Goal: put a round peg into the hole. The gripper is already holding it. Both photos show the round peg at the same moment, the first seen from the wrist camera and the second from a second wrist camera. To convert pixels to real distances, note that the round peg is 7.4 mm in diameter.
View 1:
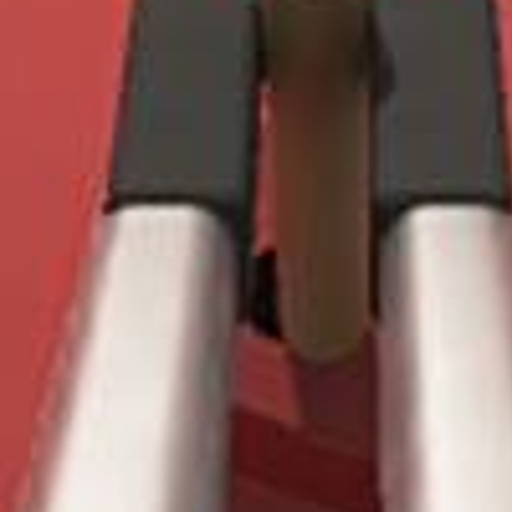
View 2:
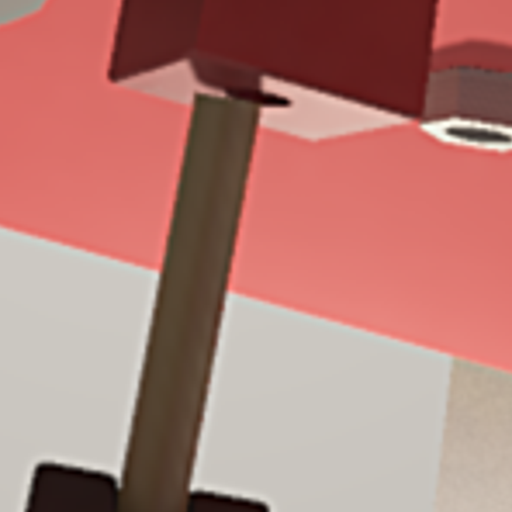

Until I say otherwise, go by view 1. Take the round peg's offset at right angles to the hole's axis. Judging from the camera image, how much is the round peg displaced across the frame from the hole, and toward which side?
3.4 mm toward the right
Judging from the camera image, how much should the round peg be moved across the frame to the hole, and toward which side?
3.4 mm toward the left
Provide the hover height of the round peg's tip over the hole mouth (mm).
1.2 mm
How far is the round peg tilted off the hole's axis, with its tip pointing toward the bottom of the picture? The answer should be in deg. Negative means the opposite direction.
10.9
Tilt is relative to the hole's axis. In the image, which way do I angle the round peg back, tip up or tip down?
Tip up
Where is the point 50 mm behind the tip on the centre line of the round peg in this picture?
[314, 21]
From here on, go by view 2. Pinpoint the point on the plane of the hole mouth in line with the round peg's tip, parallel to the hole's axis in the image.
[230, 88]
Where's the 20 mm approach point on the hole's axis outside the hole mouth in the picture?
[227, 281]
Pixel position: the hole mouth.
[258, 97]
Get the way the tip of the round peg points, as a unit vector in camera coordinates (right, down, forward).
[0.19, -0.98, 0.11]
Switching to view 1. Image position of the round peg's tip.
[324, 314]
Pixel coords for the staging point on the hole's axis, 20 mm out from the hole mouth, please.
[278, 237]
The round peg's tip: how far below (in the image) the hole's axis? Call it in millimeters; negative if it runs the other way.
2.0
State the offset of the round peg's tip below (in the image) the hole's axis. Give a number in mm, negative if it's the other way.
2.0
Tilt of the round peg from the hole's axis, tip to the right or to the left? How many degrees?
Right, 0.2 degrees
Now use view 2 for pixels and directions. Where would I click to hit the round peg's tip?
[228, 98]
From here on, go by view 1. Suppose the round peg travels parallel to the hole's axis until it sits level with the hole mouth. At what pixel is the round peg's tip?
[324, 317]
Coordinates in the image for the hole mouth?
[284, 292]
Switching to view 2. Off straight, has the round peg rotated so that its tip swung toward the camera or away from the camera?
Toward the camera
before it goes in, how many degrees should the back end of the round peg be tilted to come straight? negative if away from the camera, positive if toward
+10.8°
